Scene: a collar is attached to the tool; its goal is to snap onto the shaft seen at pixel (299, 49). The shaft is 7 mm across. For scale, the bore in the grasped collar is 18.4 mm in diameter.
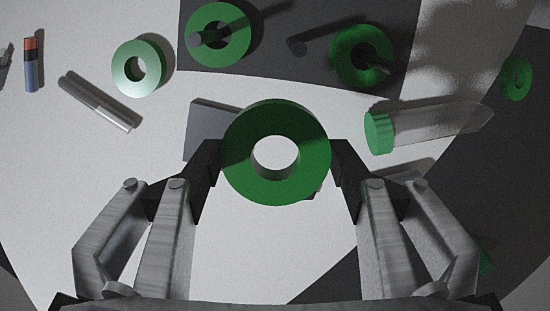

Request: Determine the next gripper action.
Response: Swing the collar's rear end 6° down in the image, pivoting on its leading end. Move the collar 10.0 mm right and 37.7 mm up in the image. Then guide it straight on.
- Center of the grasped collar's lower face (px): (275,149)
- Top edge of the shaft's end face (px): (299,41)
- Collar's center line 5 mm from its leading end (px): (275,154)
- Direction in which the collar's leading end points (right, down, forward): [0.00, -0.40, 0.92]
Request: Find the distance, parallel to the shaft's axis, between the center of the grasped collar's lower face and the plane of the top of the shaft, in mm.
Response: Can't tell exactly from nearly end-on: about 15 to 28 mm. A look from the side would help.
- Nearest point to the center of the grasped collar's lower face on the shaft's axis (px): (304,54)
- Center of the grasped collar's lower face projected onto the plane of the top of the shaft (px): (275,130)
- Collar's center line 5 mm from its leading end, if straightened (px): (275,155)
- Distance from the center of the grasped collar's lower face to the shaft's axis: 39.0 mm
